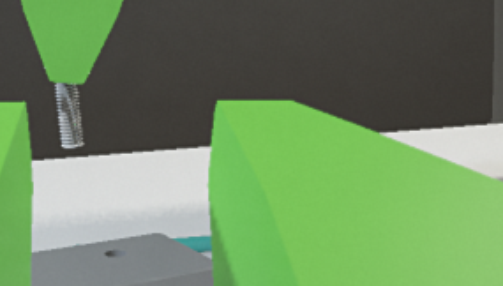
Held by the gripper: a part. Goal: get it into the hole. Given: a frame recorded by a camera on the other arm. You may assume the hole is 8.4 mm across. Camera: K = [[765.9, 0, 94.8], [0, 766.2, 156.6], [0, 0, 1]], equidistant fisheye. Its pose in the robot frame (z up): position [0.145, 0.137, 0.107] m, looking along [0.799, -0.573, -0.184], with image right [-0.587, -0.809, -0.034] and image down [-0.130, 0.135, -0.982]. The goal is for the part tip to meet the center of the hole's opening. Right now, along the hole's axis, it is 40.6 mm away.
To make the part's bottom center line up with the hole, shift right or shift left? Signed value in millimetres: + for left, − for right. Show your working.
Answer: Bottom at (72, 145), hole at (115, 253)
Gap along the axis ≈ 40.6 mm
Pushed straight in, it lands at (77, 254)
Its miss has a component of 38.4 px left
Scale that way ≈ 2.75 px/mm
Offset = 38.4 / 2.75 = 14.0 mm
So: -14.0
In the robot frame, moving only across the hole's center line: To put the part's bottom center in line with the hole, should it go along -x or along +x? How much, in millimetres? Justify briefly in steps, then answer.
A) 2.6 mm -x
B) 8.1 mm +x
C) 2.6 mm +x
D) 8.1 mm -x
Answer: Move right ≈ 14.0 mm, along [-0.58, -0.81, 0.00]
Move to the far side ≈ 0.0 mm, along [0.81, -0.58, 0.00]
x: 14.0 × -0.58 + 0.0 × 0.81 = -8.1 mm
So: D
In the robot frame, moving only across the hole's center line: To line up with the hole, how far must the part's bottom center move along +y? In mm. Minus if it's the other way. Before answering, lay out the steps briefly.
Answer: Move right ≈ 14.0 mm, along [-0.58, -0.81, 0.00]
Move to the far side ≈ 0.0 mm, along [0.81, -0.58, 0.00]
y: 14.0 × -0.81 + 0.0 × -0.58 = -11.3 mm
So: -11.3
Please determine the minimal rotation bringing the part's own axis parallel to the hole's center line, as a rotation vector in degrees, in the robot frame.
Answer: [5, 0, 0]
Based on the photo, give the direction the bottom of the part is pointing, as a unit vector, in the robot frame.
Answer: [0.00, -0.08, -1.00]
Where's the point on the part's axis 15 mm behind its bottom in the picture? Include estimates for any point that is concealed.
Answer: (68, 103)
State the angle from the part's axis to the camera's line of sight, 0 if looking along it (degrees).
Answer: 78
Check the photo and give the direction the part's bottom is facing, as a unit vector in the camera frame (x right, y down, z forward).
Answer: [0.10, 0.97, 0.23]
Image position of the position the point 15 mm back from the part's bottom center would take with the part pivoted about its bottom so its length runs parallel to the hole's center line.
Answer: (71, 102)
